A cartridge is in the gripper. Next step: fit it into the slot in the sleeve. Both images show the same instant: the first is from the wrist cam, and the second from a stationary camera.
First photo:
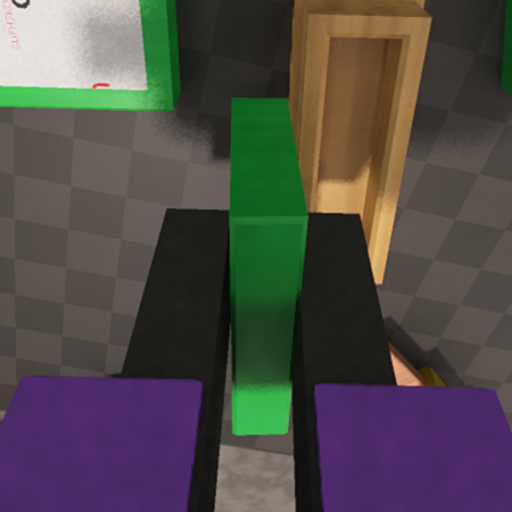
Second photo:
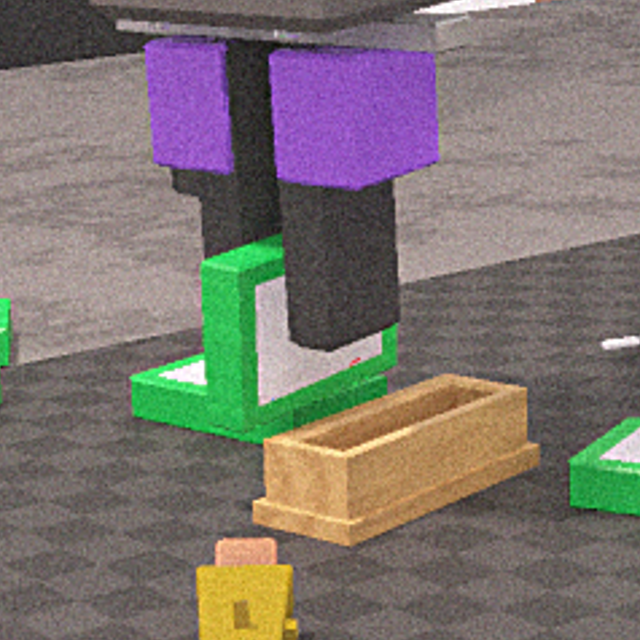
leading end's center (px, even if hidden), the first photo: (256, 206)
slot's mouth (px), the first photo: (350, 169)
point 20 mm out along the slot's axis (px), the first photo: (365, 226)
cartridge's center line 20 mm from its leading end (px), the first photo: (260, 273)
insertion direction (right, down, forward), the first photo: [0.01, -0.52, 0.85]
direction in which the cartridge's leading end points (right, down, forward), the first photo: [-0.04, -0.57, 0.82]
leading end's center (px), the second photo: (304, 395)
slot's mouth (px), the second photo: (399, 413)
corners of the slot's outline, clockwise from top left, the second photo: (292, 438), (450, 380), (499, 389), (343, 449)
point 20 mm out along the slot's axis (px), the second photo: (397, 322)
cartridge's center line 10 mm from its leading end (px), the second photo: (303, 352)
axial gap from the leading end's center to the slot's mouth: 2.7 mm
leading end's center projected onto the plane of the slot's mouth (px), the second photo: (304, 407)
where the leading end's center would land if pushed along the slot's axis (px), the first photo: (257, 199)
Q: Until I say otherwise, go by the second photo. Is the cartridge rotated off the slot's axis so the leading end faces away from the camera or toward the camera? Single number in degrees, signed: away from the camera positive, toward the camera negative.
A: 5
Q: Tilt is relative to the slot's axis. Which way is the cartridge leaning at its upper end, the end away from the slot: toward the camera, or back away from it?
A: Toward the camera
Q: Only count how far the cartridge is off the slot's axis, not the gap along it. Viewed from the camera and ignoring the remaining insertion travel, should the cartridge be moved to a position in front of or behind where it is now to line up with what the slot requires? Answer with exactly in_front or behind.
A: in_front
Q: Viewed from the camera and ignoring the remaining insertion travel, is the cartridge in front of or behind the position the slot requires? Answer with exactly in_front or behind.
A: behind
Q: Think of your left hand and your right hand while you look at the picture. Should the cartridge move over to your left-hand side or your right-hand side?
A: It should move over to the right-hand side.
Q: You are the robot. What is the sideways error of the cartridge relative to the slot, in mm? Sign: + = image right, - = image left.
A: -20.3 mm
